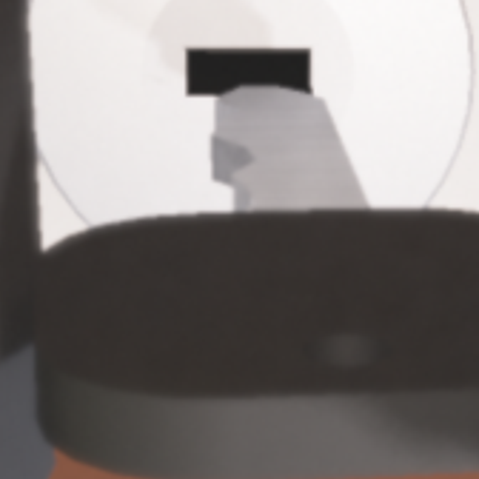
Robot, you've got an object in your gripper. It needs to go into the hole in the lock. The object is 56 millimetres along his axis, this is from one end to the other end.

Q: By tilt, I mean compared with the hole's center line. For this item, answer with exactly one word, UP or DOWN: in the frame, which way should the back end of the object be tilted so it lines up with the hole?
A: UP

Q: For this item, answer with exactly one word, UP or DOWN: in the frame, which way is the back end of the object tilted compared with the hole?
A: DOWN

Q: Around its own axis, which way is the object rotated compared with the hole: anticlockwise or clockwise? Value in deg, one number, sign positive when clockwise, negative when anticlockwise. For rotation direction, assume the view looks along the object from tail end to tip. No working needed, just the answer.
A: 0.1

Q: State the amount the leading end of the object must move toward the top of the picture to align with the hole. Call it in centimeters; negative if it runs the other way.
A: 0.20

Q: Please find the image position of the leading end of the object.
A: (258, 108)

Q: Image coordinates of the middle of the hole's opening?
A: (249, 71)

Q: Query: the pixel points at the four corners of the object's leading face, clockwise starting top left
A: (240, 87), (276, 87), (277, 129), (240, 129)

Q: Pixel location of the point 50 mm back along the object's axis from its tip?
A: (346, 385)

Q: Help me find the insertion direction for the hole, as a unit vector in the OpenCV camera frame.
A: [-0.10, -0.17, 0.98]

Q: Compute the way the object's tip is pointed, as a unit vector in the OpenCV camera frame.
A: [-0.20, -0.30, 0.93]

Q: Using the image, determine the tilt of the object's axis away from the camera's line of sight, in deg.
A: 15.0°

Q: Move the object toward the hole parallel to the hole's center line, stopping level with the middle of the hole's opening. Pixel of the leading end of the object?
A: (260, 101)
